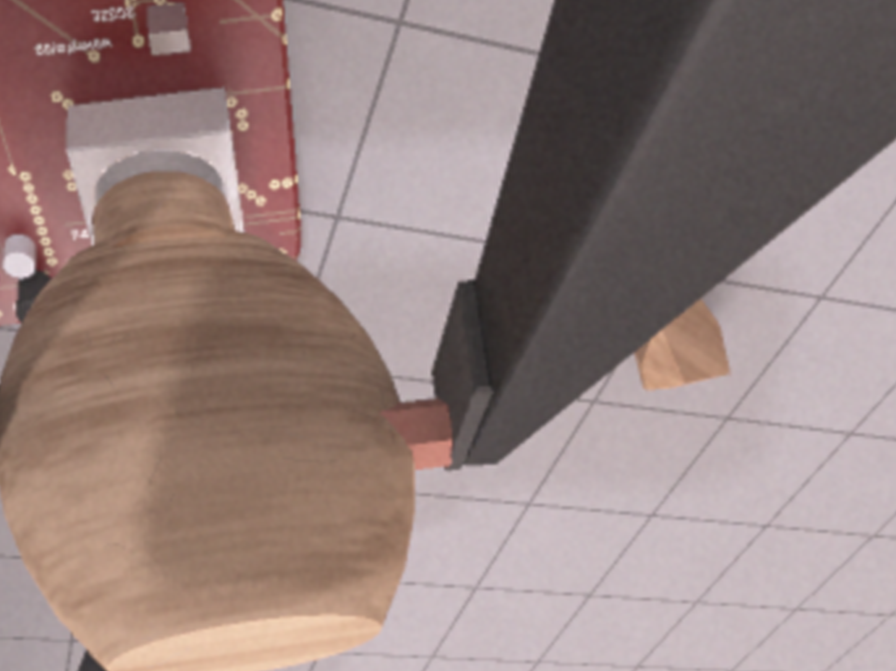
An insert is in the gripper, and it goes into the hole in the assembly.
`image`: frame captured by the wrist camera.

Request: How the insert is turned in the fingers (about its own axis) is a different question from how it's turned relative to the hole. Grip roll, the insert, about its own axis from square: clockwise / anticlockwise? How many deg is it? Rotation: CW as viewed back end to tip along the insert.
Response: 0°
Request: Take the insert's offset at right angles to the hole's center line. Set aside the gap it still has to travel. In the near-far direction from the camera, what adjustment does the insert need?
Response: Move it farther from the camera.
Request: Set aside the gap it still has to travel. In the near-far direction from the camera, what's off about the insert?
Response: It's too near the camera.
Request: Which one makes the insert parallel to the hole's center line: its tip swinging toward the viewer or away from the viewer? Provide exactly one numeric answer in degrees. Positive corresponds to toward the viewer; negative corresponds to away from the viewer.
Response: 2
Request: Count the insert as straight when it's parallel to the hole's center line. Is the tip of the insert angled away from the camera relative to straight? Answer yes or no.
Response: yes
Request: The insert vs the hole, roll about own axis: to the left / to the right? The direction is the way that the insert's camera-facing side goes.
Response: Right
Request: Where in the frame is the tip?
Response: (161, 214)
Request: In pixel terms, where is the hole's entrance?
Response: (159, 195)
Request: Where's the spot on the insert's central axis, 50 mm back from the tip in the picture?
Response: (212, 475)
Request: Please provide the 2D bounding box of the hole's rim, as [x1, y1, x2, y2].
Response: [94, 152, 224, 236]
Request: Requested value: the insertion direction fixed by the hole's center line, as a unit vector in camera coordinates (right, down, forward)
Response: [-0.12, -0.80, 0.59]
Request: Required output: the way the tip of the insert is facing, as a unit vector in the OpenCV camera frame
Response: [-0.20, -0.77, 0.61]
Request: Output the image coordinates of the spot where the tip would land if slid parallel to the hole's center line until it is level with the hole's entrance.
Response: (158, 166)
